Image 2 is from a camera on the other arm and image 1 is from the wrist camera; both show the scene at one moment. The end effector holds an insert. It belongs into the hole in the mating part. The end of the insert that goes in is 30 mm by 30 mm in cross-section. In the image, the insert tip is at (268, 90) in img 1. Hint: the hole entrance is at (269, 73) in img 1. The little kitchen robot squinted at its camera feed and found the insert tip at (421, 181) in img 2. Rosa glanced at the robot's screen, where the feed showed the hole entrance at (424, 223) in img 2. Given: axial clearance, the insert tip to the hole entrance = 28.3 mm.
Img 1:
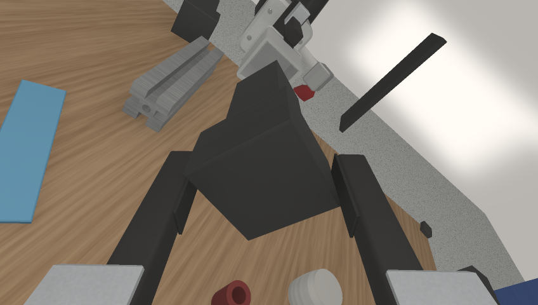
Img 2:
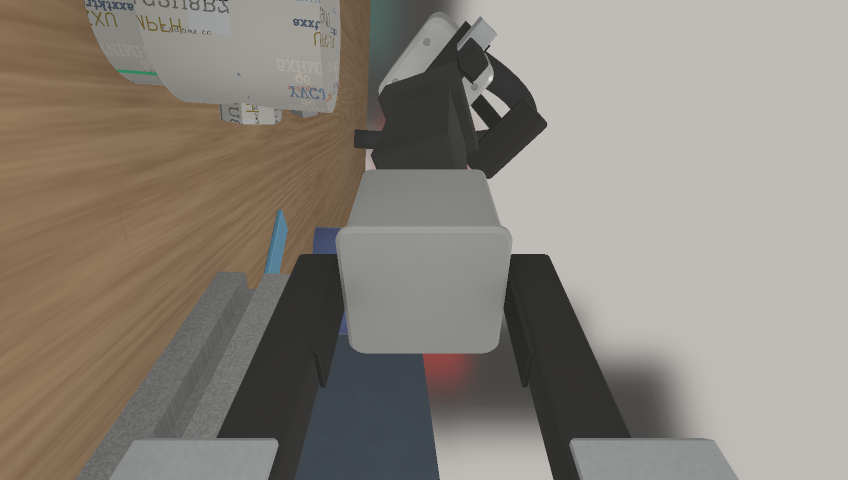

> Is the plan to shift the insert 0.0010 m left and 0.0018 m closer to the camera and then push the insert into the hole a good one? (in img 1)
Not yet. Swing the insert's back end 2° left and 2° farther from the camera, pivoting on its tip. Turn it 18° counterclockwise, as seen from its back end. Then make that move, and guide it straight in.
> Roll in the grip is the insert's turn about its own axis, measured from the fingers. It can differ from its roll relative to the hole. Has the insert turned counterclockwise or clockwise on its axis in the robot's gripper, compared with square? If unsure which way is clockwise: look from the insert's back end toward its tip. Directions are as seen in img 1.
counterclockwise
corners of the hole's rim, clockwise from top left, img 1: (267, 42), (298, 71), (270, 99), (240, 74)
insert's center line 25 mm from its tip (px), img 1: (267, 105)
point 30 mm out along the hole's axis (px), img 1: (266, 88)
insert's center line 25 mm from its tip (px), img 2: (425, 157)
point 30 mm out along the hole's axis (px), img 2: (424, 184)
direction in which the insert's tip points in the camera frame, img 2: [-0.06, 0.54, -0.84]
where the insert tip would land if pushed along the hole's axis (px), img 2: (421, 218)
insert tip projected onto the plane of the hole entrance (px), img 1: (270, 75)
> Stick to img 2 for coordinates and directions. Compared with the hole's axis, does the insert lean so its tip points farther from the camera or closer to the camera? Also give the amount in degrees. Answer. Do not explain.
0°
